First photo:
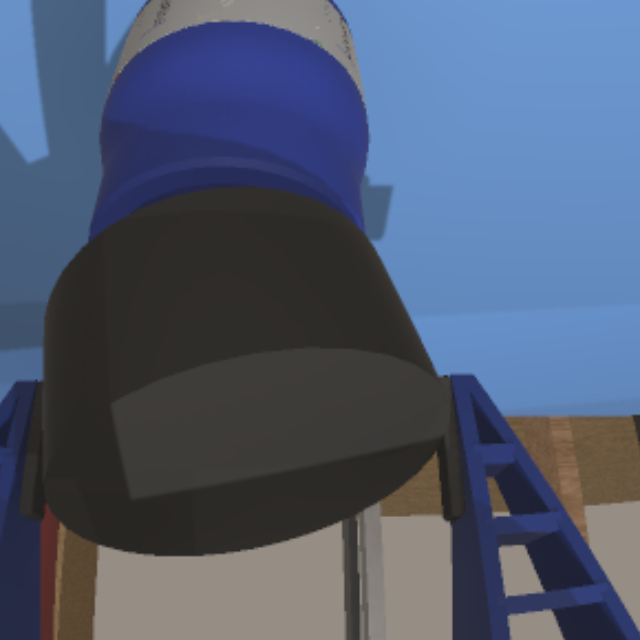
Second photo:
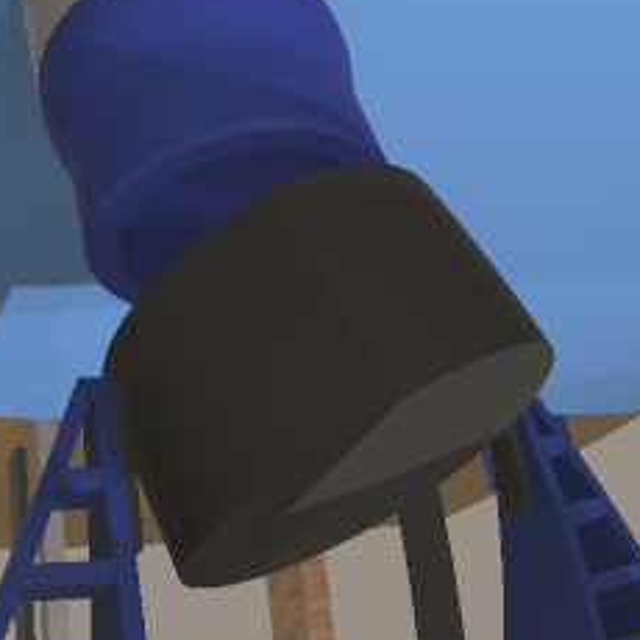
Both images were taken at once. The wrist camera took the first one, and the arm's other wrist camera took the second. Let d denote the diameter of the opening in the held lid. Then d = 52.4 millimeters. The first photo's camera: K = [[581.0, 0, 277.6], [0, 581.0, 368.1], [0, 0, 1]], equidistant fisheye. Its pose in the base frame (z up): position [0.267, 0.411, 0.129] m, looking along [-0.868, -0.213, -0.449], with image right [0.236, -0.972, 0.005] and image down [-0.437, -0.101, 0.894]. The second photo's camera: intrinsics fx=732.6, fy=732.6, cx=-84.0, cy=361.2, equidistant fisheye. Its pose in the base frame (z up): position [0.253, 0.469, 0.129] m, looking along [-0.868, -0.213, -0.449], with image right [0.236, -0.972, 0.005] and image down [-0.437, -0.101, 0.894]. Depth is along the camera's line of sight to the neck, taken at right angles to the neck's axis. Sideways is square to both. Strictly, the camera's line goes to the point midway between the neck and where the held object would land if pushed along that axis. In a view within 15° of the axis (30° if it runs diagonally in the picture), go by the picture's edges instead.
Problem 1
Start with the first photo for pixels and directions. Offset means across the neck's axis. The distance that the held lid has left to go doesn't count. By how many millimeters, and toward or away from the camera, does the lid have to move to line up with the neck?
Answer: 4 mm away from the camera.
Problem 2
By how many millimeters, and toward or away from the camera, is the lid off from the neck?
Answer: 4 mm toward the camera.
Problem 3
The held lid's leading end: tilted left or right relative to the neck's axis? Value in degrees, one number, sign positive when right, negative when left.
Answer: -12
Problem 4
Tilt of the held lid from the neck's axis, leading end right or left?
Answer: Left
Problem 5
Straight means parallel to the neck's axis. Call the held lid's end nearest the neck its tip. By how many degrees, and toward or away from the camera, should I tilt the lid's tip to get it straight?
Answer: 11 degrees, toward the camera.
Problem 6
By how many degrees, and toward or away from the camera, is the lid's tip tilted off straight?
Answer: 11 degrees, away from the camera.
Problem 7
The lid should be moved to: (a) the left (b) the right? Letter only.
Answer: b
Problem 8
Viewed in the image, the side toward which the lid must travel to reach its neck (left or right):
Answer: Right
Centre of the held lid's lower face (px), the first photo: [219, 329]
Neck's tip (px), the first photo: [226, 264]
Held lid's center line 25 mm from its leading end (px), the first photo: [251, 467]
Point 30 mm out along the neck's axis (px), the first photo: [219, 420]
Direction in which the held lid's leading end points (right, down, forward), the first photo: [-0.23, -0.78, 0.58]
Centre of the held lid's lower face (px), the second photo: [280, 316]
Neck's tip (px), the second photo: [245, 238]
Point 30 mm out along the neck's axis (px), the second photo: [290, 421]
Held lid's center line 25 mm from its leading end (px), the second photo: [369, 470]
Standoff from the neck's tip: 16 mm
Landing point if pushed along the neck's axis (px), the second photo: [253, 222]
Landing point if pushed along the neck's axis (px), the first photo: [223, 250]
